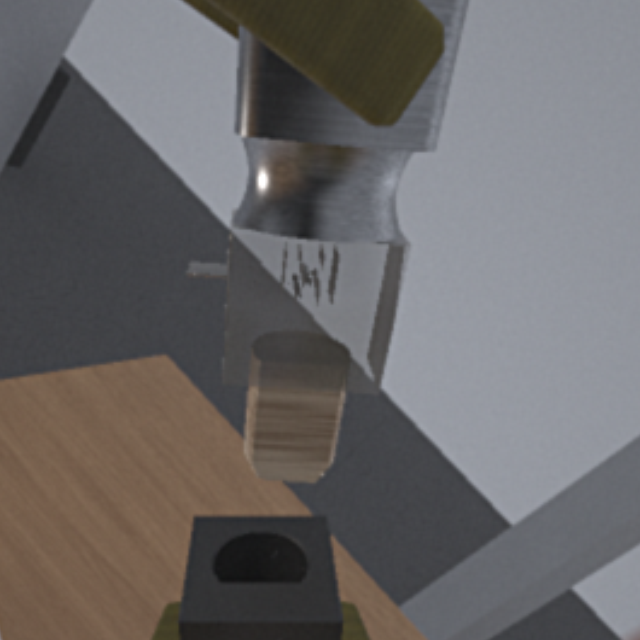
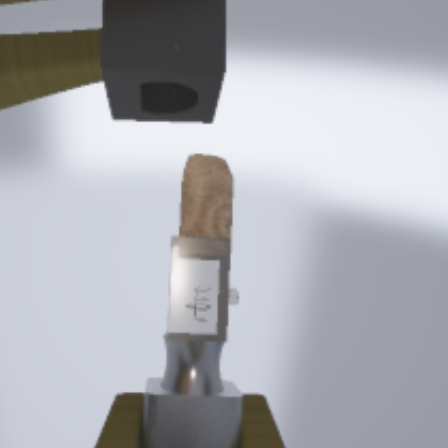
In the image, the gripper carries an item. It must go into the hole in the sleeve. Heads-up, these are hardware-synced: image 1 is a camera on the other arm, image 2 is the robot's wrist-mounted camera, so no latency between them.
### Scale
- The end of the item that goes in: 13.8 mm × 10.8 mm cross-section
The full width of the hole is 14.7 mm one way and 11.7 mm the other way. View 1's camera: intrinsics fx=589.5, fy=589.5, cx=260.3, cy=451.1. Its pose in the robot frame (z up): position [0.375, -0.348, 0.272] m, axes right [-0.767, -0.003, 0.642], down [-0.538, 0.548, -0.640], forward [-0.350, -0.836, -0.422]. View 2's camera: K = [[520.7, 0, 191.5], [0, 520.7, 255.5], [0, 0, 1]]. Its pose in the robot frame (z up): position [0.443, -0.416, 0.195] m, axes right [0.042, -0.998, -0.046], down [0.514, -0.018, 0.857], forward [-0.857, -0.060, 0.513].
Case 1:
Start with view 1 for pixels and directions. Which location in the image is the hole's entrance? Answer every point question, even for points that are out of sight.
(260, 561)

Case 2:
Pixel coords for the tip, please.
(286, 469)

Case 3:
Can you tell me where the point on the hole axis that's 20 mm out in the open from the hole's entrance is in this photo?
(260, 454)

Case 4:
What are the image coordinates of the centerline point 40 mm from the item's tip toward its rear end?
(320, 199)

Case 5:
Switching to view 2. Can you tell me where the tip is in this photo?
(201, 160)

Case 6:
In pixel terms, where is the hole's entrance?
(163, 99)

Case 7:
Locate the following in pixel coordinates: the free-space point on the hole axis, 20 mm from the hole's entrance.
(161, 193)

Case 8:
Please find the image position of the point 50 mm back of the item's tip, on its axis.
(191, 400)

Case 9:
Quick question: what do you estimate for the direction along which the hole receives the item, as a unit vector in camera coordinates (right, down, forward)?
[0.01, -0.99, 0.16]

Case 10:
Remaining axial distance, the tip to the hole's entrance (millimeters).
11.5 mm

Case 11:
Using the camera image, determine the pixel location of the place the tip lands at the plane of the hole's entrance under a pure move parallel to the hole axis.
(202, 109)

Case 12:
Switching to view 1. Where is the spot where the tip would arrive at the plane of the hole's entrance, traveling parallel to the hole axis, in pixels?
(284, 525)

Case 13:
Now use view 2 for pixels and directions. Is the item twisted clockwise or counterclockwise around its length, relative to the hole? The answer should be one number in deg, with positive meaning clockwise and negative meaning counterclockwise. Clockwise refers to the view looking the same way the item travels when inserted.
-0.4

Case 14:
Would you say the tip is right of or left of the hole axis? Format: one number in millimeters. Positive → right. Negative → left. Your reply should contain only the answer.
8.3

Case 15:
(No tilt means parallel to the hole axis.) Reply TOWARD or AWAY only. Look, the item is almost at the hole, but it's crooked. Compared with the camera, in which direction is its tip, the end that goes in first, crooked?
TOWARD

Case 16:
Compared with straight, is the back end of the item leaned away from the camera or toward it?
Away from the camera

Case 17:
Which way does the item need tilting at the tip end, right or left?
Left

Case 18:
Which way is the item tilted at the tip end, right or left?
Right

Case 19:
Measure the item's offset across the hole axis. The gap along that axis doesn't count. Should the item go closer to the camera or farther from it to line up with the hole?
Closer

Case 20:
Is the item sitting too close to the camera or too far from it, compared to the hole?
Too far

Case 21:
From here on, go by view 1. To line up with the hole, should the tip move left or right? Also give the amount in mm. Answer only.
Left, 3.8 mm

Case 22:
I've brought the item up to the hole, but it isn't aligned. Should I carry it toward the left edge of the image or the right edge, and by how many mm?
The left edge, 3.8 mm
